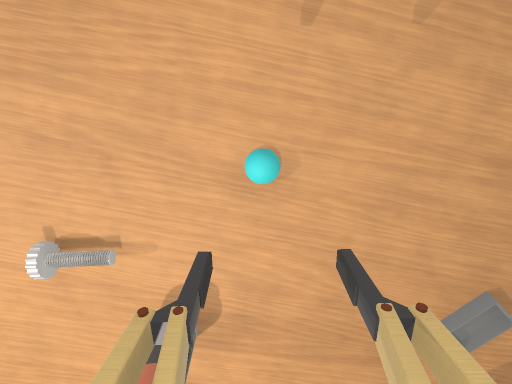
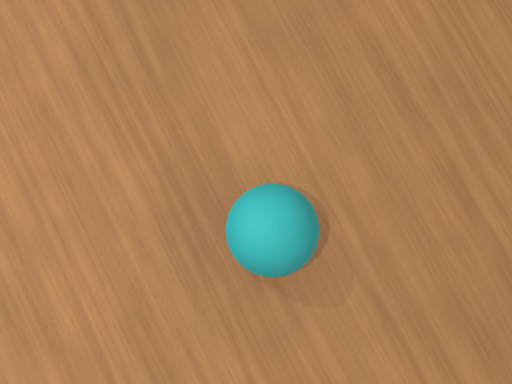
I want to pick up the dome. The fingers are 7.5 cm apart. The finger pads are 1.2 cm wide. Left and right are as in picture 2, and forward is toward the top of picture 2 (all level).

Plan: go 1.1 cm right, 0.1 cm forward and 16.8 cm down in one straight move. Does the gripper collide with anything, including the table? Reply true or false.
false
